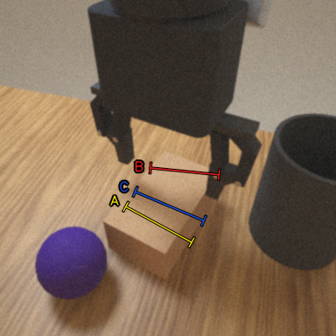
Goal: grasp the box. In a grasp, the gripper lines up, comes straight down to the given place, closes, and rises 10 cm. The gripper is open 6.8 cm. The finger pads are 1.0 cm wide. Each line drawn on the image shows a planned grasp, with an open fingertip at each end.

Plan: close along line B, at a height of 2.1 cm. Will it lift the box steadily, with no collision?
No.
